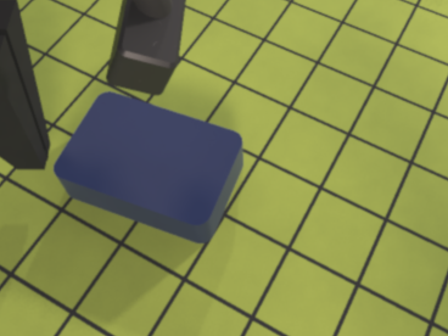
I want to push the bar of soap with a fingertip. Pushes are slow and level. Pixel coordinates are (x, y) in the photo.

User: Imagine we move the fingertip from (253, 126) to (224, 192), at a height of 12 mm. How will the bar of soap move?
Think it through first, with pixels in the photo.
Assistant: In the photo, it goes mostly down.
The center of mass is at (153, 164).
The push's line passes right of the center of mass.
Pushing down, right of the center of mass, turns it clockwise.
Answer: It slides, and turns clockwise by about 35° (seen from above).
